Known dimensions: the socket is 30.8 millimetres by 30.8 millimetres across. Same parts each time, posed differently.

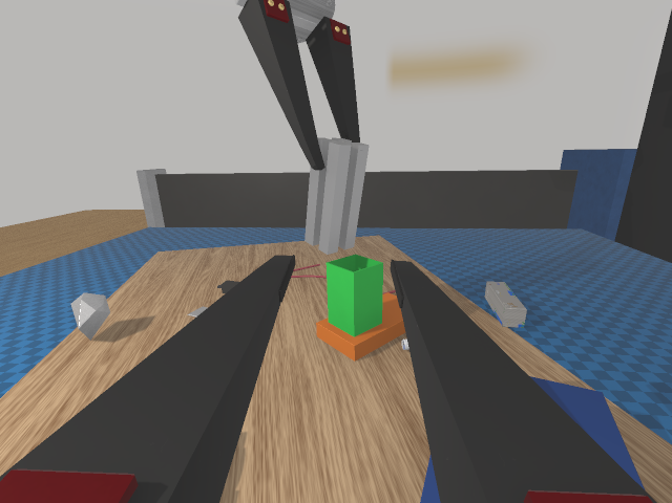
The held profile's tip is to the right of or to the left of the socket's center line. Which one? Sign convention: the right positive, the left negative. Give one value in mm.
-21
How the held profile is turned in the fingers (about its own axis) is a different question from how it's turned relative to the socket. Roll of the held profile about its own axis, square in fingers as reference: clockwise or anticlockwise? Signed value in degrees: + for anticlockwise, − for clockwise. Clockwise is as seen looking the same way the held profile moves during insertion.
0.7
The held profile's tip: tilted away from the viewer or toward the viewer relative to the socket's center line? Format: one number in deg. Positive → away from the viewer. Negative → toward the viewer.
8.2
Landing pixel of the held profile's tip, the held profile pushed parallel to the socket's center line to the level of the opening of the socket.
(329, 257)

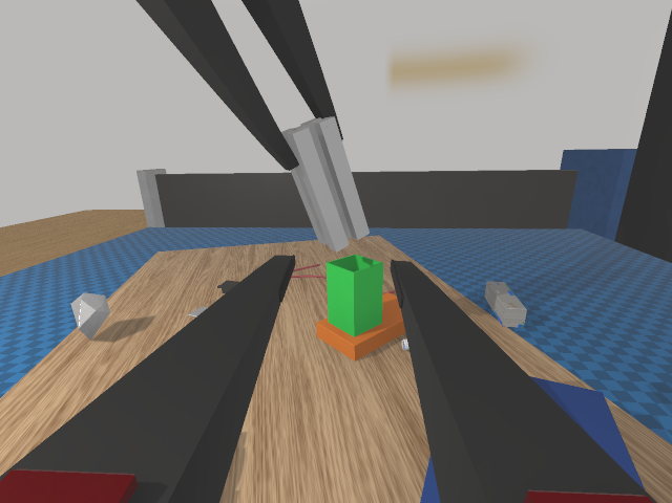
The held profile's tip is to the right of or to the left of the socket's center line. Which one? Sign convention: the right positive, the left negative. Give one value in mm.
-9
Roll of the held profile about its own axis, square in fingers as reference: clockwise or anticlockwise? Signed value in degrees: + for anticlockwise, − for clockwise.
-12.4
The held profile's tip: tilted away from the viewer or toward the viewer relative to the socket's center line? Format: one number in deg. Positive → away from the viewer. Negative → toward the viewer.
12.8
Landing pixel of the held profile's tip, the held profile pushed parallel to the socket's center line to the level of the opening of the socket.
(344, 267)

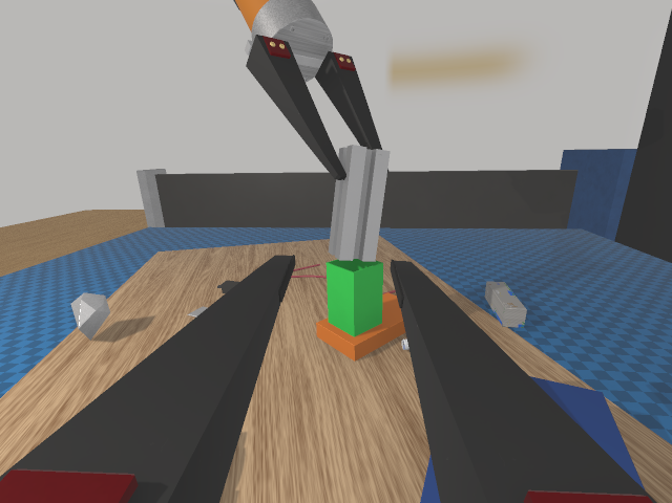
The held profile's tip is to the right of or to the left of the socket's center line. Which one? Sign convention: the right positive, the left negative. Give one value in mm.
-3
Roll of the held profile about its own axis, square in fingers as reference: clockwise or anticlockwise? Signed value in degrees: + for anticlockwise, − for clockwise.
-22.7
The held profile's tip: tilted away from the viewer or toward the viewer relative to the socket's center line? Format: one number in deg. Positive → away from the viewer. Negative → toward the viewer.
-7.2
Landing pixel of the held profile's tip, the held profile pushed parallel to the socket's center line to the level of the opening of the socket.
(351, 262)

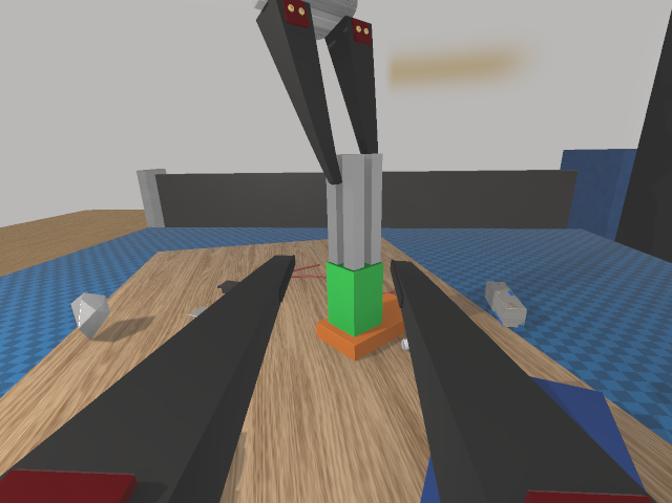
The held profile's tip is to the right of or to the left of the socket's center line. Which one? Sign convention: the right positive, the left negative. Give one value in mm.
0
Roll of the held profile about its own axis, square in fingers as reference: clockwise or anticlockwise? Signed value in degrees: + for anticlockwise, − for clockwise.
0.0
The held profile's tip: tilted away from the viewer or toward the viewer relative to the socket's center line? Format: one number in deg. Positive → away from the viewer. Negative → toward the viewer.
0.0
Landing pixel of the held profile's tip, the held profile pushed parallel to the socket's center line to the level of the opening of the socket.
(354, 262)

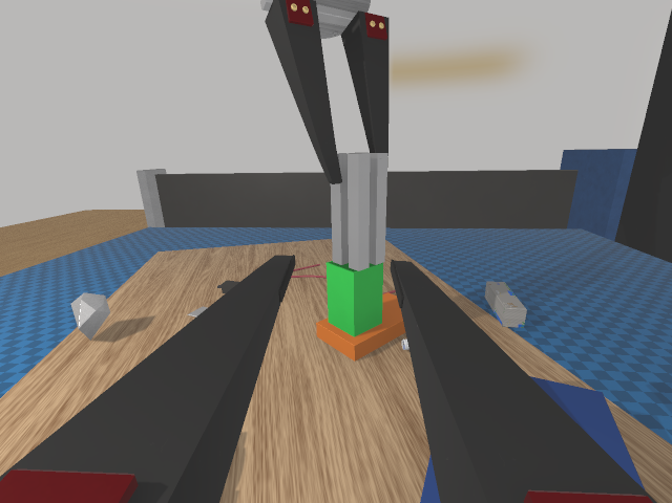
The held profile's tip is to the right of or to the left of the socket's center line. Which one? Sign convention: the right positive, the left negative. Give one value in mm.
3
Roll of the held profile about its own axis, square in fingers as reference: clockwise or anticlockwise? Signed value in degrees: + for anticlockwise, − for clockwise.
11.5
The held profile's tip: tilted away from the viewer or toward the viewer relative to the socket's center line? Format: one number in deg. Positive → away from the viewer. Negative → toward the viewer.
0.9
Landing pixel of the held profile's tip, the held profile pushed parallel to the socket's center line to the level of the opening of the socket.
(358, 263)

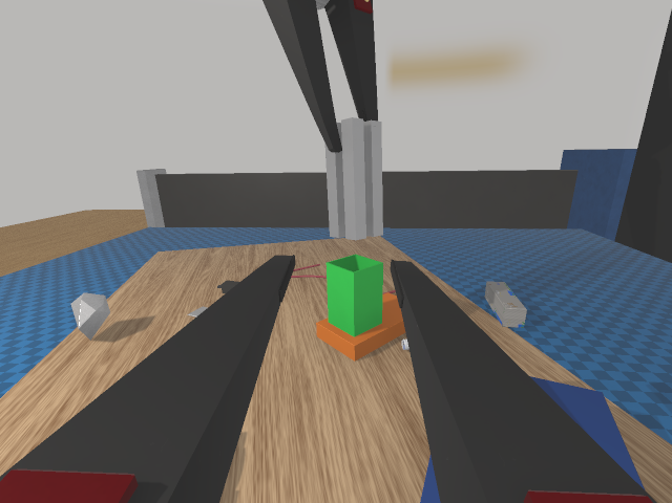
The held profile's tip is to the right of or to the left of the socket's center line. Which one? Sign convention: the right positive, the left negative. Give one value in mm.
1
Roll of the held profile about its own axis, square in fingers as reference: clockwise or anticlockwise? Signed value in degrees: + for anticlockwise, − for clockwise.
1.1
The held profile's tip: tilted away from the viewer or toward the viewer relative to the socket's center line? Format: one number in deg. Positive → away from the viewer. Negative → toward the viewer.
-5.2
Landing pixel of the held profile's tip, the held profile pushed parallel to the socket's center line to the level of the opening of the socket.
(356, 263)

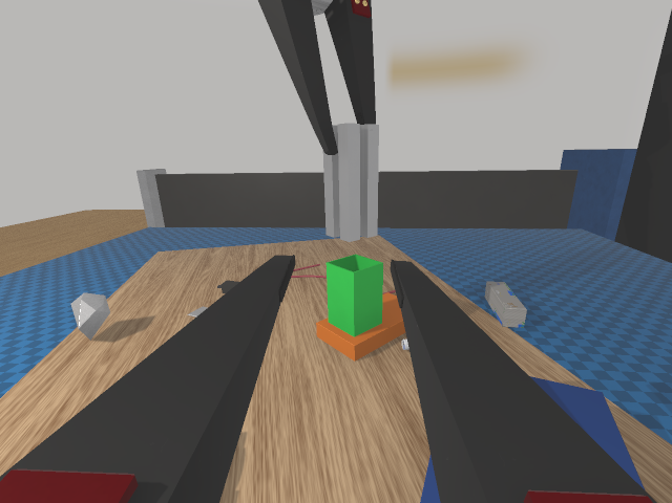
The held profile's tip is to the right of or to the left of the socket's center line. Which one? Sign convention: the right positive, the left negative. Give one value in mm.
-2
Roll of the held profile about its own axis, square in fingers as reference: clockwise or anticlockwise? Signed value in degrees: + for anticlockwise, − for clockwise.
0.0
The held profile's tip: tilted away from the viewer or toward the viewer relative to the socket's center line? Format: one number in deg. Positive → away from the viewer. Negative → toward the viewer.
0.0
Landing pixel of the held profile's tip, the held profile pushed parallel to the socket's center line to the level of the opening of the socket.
(351, 259)

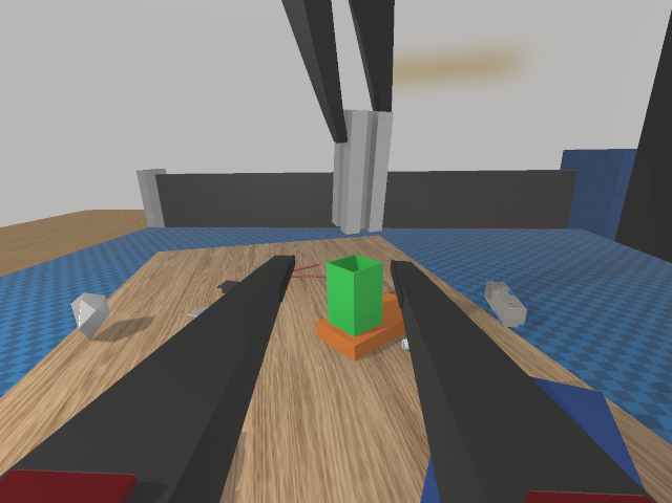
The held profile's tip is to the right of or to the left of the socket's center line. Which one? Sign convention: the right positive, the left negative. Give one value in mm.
1
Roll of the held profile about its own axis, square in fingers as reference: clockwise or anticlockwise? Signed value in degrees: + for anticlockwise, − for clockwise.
-18.9
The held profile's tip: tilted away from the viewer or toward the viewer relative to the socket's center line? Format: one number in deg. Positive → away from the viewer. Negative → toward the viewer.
6.6
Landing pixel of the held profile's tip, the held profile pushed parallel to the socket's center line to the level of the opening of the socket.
(356, 262)
